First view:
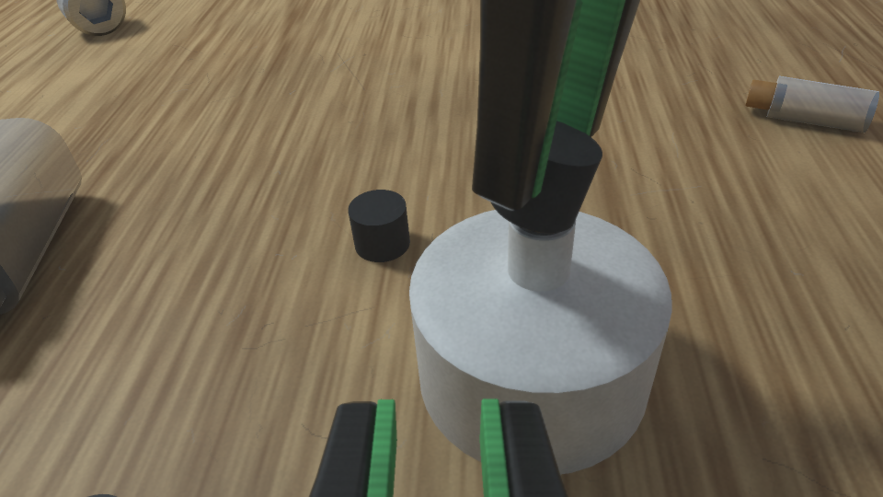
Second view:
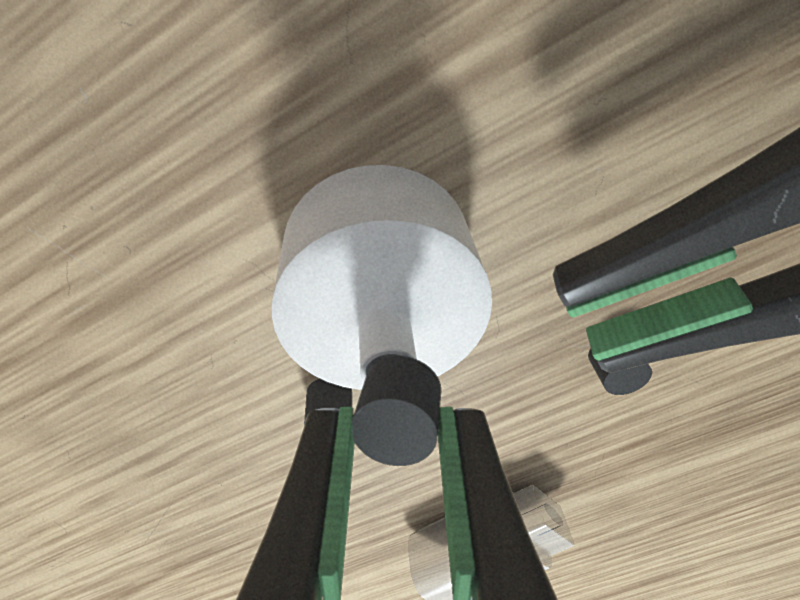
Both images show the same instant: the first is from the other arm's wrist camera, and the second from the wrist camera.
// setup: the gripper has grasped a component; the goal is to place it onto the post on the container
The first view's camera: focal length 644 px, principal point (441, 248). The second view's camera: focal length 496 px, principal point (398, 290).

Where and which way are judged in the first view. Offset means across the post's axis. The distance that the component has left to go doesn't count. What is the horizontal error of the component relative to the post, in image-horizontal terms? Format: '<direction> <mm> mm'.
left 1.8 mm
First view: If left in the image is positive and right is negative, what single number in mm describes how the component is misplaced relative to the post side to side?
+1.8 mm
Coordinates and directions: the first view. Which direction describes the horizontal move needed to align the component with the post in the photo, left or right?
Right
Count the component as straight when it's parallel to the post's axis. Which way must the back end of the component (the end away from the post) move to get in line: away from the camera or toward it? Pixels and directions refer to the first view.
Toward it
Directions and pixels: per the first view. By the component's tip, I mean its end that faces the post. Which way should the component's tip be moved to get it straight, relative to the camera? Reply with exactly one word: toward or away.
away
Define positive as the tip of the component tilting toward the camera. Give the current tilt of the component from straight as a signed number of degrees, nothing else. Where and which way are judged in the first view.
7
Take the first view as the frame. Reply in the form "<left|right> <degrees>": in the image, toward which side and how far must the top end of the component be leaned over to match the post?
left 15
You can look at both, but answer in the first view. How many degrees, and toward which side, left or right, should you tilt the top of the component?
15 degrees, left
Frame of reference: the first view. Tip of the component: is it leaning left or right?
Left.
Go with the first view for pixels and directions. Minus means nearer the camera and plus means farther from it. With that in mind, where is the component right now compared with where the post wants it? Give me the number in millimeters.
-1.7 mm
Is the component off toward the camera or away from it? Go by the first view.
toward
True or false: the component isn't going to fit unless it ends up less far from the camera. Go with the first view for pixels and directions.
False
